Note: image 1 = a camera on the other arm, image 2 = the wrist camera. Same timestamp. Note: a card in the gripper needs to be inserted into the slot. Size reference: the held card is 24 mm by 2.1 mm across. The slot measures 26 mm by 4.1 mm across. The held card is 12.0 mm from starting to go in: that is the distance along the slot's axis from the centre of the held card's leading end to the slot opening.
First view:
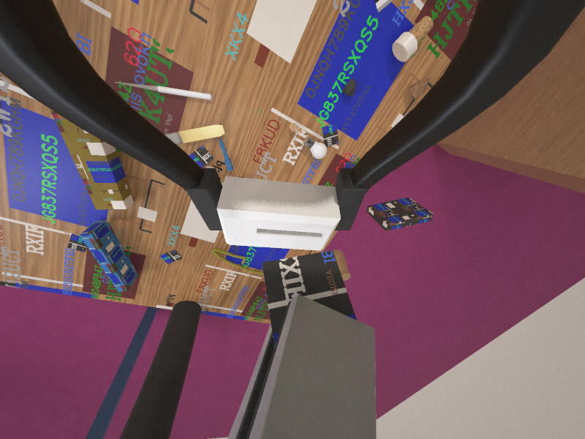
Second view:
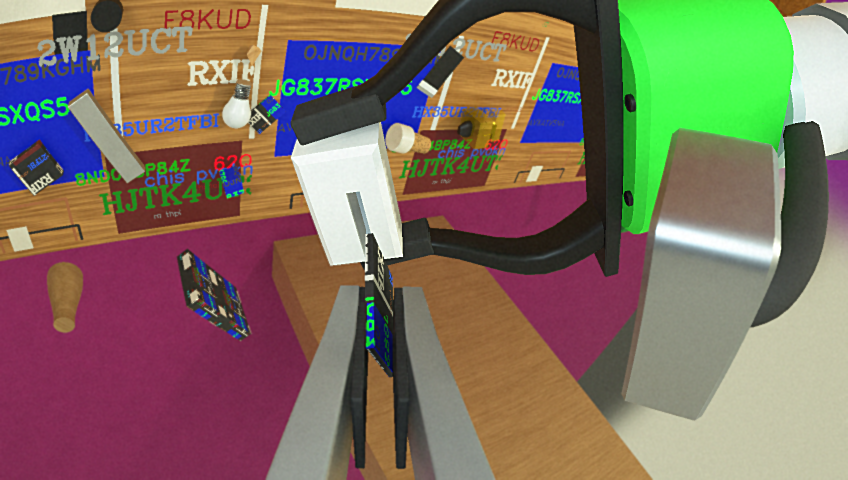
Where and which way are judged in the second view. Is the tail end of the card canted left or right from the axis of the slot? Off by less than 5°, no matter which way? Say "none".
none
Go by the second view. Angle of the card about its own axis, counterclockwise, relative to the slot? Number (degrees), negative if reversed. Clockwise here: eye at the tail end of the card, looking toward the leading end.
3
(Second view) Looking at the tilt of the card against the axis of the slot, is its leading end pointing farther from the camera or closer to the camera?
closer
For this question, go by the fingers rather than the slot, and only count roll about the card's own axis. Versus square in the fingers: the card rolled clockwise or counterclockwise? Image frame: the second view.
counterclockwise
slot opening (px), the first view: [290, 233]
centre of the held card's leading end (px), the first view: [298, 257]
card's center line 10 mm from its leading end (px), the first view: [305, 287]
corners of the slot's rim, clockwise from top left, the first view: [256, 228], [324, 233], [322, 238], [256, 233]
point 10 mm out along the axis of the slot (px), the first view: [290, 257]
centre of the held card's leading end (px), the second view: [379, 256]
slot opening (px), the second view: [362, 226]
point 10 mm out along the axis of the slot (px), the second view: [360, 249]
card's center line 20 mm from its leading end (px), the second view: [381, 321]
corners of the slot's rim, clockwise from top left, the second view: [345, 193], [359, 191], [377, 255], [364, 256]
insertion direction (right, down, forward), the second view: [-0.06, -0.68, 0.73]
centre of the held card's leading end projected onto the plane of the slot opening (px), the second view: [380, 228]
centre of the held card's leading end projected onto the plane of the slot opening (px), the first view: [297, 226]
